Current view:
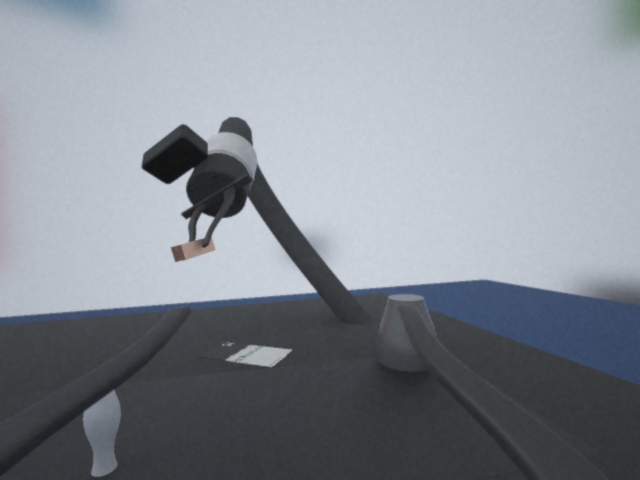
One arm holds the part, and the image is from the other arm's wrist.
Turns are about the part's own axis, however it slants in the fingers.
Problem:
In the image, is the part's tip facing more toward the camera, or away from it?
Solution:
toward

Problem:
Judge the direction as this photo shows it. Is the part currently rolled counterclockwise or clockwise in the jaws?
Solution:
clockwise

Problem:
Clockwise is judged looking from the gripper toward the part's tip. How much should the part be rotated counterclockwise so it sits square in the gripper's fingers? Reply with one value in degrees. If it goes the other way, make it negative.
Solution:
-12.6
